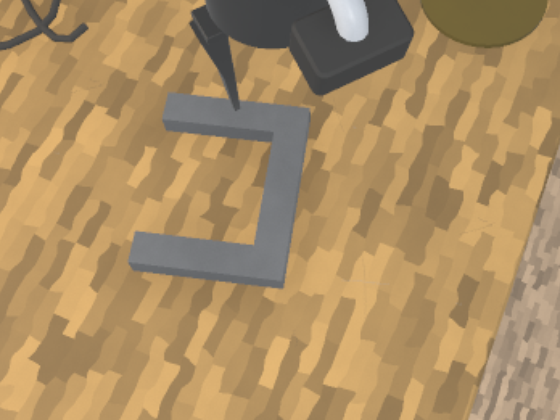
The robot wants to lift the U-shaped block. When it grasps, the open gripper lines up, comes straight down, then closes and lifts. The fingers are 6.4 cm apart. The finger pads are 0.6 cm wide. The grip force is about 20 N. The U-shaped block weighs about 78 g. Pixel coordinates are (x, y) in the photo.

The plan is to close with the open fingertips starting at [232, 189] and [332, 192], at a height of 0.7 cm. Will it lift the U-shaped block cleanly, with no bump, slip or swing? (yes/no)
yes
